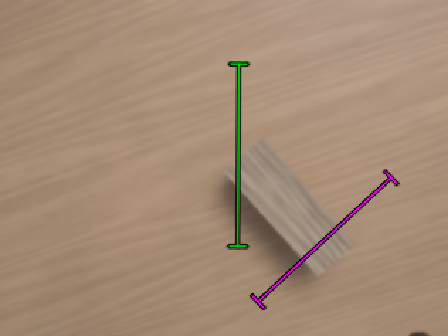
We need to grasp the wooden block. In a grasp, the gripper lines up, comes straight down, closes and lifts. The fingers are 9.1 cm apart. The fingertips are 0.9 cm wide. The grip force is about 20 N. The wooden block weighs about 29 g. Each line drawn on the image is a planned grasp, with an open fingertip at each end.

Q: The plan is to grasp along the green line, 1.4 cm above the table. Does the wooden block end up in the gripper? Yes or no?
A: No
